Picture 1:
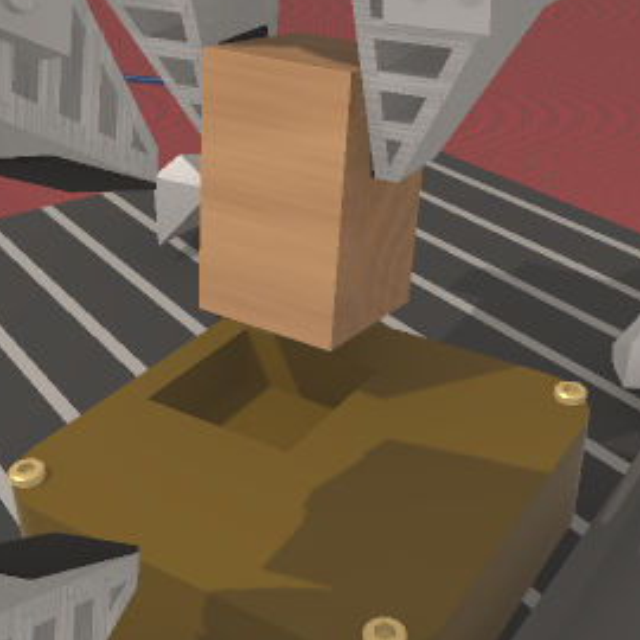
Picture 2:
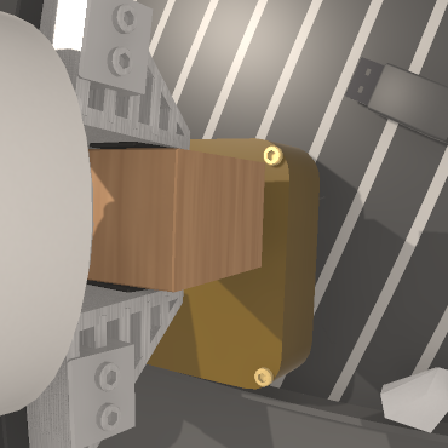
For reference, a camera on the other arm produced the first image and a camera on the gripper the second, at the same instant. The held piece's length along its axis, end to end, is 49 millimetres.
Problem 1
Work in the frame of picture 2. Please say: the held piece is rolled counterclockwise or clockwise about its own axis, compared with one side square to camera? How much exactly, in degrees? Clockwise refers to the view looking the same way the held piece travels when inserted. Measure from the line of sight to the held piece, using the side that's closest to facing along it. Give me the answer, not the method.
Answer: 5.1° clockwise

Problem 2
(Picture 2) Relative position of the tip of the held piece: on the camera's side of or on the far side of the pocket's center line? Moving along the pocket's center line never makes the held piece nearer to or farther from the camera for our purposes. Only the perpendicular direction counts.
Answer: camera's side

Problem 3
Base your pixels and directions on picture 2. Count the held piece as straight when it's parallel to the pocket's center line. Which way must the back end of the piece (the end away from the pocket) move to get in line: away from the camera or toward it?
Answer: Away from the camera

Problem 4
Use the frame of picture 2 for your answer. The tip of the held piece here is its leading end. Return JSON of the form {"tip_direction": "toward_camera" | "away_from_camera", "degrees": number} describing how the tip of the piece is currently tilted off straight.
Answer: {"tip_direction": "away_from_camera", "degrees": 6.4}

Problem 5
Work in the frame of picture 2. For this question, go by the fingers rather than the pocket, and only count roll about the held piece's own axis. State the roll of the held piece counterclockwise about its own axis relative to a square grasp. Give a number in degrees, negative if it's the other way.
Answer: 0.1

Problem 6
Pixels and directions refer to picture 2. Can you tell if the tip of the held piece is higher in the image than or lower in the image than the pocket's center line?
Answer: lower

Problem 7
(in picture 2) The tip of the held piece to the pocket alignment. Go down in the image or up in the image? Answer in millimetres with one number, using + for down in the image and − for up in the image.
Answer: -1.2
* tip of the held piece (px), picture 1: [306, 306]
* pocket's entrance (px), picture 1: [264, 384]
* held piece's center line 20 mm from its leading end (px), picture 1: [312, 209]
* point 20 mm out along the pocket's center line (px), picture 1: [261, 292]
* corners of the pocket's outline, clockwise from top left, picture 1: [146, 398], [246, 328], [378, 369], [287, 452]
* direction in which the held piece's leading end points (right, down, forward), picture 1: [-0.06, 0.90, 0.42]
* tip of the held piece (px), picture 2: [217, 212]
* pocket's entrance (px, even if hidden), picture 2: [199, 208]
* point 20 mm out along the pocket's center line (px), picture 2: [160, 208]
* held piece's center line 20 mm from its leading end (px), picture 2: [183, 214]
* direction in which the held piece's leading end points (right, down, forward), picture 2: [0.34, -0.01, 0.94]
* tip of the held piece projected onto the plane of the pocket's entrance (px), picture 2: [235, 212]
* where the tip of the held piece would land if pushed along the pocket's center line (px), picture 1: [306, 353]
